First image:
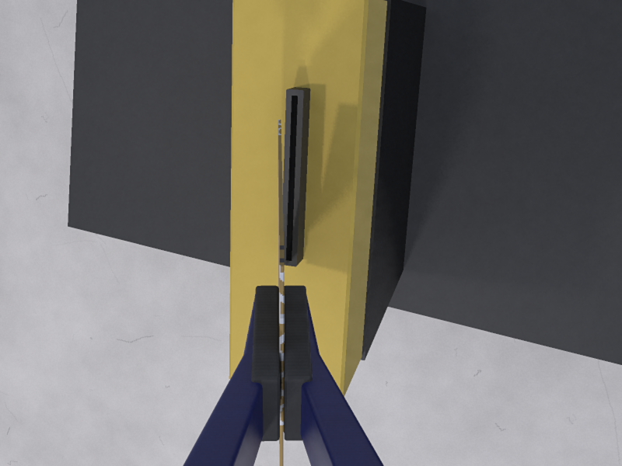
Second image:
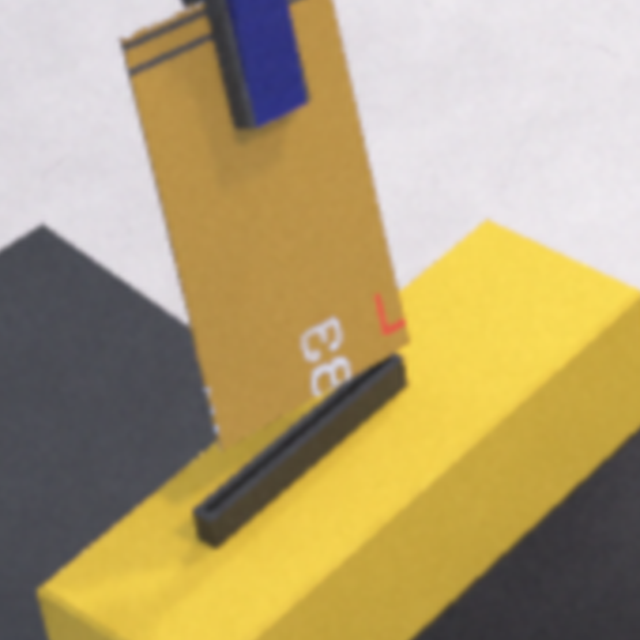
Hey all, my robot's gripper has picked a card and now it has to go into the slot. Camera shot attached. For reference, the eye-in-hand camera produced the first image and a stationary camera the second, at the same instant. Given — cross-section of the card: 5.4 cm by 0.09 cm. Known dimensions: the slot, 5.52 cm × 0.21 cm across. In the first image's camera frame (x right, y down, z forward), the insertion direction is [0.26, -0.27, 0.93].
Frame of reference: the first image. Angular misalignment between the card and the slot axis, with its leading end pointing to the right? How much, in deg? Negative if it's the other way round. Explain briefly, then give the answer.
Leading end at (279, 200)
50 mm back along its center line: (280, 284)
If it were straight, that would be at (219, 245)
The difference has a component of 56.0 px to the right
At about 3.73 px/mm, that's 56.0 / 3.73 = 15.0 mm
Its back end leans asin(15.0 / 50) = 17° that way, so its leading end points to the left
=> -17
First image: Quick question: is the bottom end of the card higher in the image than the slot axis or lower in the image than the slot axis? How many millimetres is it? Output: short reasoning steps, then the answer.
Leading end at (279, 200), slot at (291, 181)
Gap along the axis ≈ 7.3 mm
Pushed straight in, it lands at (286, 195)
Its miss has a component of 14.5 px toward the bottom of the picture
Scale that way ≈ 2.98 px/mm
Offset = 14.5 / 2.98 = 4.9 mm
=> Lower, 4.9 mm
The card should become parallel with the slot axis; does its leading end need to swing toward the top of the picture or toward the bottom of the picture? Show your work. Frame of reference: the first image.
Leading end at (279, 200)
50 mm back along its center line: (280, 284)
If it were straight, that would be at (219, 245)
The difference has a component of 37.7 px toward the bottom of the picture
At about 3.73 px/mm, that's 37.7 / 3.73 = 10.1 mm
Its back end leans asin(10.1 / 50) = 12° that way, so its leading end points toward the top of the picture
=> Down
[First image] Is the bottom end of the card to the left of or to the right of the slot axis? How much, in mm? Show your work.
Leading end at (279, 200), slot at (291, 181)
Gap along the axis ≈ 7.3 mm
Pushed straight in, it lands at (286, 195)
Its miss has a component of 5.5 px to the left
Scale that way ≈ 2.92 px/mm
Offset = 5.5 / 2.92 = 1.9 mm
=> Left, 1.9 mm
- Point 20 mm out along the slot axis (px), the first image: (272, 194)
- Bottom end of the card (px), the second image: (318, 395)
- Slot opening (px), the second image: (300, 432)
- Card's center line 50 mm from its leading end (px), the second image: (264, 165)
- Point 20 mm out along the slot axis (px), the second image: (287, 359)
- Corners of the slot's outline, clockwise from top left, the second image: (204, 508), (384, 355), (392, 359), (211, 512)
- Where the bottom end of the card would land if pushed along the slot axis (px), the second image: (322, 421)
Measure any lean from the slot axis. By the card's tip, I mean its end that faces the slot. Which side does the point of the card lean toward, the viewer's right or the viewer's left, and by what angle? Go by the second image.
The viewer's right, 3°
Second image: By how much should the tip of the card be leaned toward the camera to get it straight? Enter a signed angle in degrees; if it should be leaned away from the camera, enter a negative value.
-21°
